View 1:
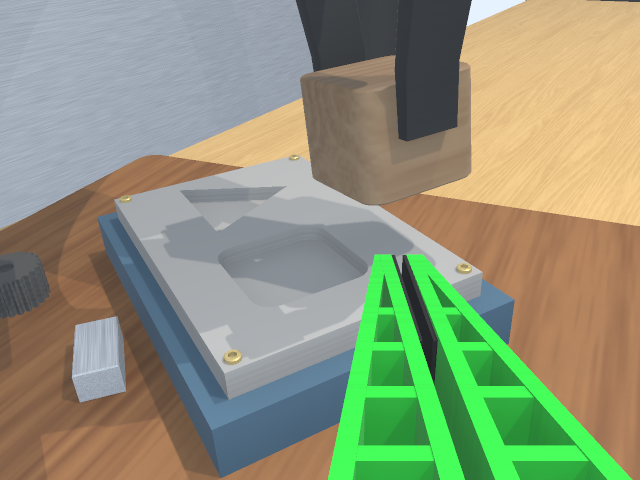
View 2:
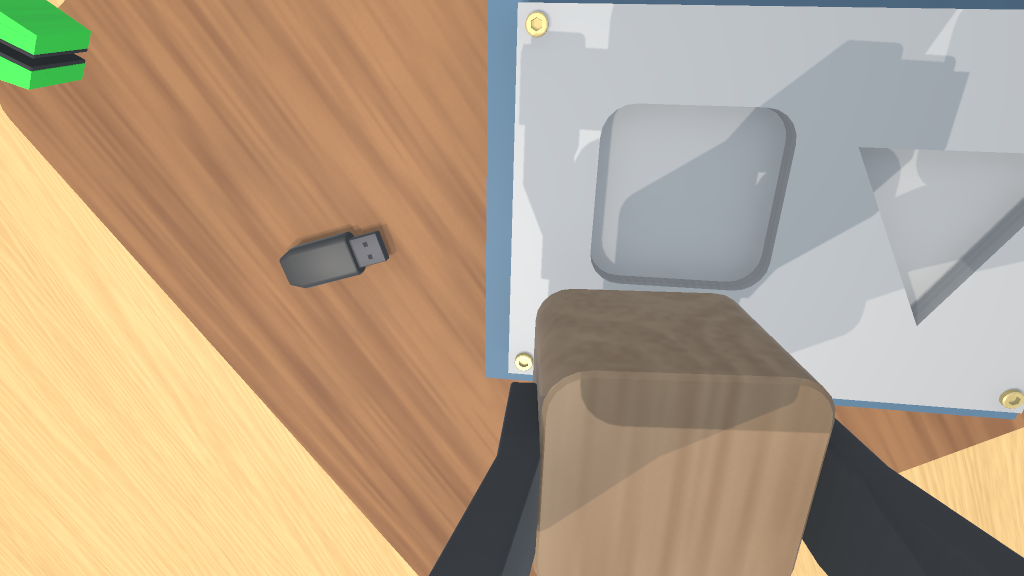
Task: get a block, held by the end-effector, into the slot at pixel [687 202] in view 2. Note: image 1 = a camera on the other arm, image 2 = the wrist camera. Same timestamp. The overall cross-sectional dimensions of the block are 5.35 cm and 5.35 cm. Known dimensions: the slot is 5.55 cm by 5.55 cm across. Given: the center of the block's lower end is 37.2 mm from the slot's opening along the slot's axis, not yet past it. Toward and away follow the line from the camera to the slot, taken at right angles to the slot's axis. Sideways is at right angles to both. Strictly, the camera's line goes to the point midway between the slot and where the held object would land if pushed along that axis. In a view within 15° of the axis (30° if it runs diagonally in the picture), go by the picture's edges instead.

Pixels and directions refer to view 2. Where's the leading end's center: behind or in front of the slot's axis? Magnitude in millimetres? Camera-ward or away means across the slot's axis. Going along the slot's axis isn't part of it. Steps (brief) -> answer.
View 2: leading end at (631, 382), slot at (687, 202)
View 1: leading end at (389, 175), slot at (291, 261)
Let g be the gap along the axis, d the offset away from view 2's camera, and s the offset to the right in view 2
s ≈ -33.4 mm
In view 2 it looks 27.2 mm out along the axis: 0.29 g + 0.9 d + 0.32 s = 27.2
In view 1 it looks 33.4 mm out along the axis: 0.86 g + 0.41 d + 0.32 s = 33.4
Solving: g = 36.9 mm, d = 30.2 mm
So: Behind, 30.2 mm

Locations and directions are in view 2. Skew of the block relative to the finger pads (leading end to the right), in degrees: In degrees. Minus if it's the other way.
0

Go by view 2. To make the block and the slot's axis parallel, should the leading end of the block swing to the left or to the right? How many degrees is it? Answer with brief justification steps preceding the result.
Leading end at (631, 382)
30 mm back along its center line: (658, 452)
If it were straight, that would be at (645, 455)
The difference has a component of 12.8 px to the right
At about 4.6 px/mm, that's 12.8 / 4.6 = 2.8 mm
Its back end leans asin(2.8 / 30) = 5° that way, so its leading end points to the left
So: Right, 5 deg

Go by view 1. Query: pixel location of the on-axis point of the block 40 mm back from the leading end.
(382, 80)

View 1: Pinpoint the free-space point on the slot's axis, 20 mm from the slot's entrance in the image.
(287, 222)

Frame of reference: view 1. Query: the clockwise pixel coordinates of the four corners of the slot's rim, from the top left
(211, 253), (315, 221), (377, 270), (260, 312)

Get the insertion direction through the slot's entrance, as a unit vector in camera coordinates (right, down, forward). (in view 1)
[0.05, 0.87, 0.49]

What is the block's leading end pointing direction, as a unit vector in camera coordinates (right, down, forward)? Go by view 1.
[0.12, 0.90, 0.43]

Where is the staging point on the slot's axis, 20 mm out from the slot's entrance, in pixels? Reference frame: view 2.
(701, 218)

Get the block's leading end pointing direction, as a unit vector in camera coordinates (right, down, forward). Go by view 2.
[0.02, -0.34, 0.94]

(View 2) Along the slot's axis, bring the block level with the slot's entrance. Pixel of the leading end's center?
(620, 323)

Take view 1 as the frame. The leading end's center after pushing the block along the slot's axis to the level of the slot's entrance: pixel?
(388, 250)
